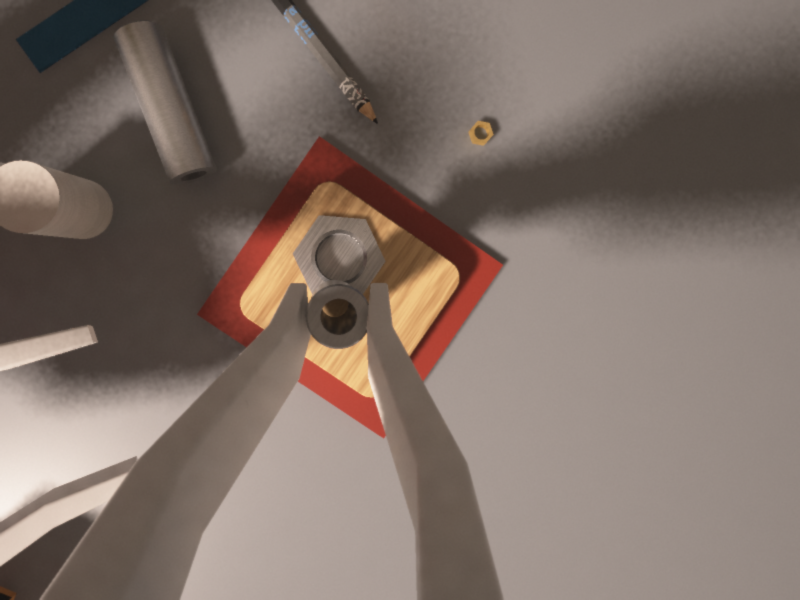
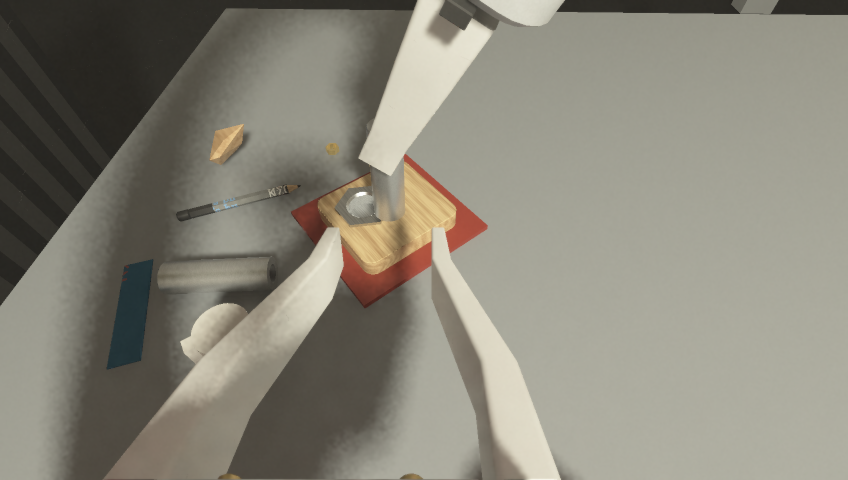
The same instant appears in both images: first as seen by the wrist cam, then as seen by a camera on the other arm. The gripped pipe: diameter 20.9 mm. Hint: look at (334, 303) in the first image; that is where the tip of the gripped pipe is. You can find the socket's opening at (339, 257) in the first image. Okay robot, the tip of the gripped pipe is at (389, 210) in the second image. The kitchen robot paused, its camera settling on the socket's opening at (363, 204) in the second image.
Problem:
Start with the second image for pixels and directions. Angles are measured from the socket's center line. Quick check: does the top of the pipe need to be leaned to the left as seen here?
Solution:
Yes.

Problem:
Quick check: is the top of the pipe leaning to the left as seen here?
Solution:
No.

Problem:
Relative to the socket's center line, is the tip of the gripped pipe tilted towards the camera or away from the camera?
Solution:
Towards

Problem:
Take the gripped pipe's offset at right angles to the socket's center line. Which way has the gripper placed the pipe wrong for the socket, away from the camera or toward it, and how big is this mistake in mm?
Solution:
Toward the camera, 11.0 mm.

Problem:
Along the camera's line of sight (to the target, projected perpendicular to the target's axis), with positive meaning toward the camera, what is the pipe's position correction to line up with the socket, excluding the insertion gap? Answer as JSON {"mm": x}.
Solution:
{"mm": -11.0}
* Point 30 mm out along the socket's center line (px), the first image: (334, 256)
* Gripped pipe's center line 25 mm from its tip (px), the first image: (336, 307)
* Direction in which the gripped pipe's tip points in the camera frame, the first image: [-0.13, -0.04, 0.99]
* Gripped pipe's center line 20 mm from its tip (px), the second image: (388, 187)
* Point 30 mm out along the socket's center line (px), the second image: (358, 172)
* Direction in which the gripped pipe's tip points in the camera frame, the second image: [-0.02, 0.69, 0.72]
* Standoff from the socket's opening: 2.1 mm
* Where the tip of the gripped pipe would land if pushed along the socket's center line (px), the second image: (390, 212)
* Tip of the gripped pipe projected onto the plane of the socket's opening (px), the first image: (335, 303)
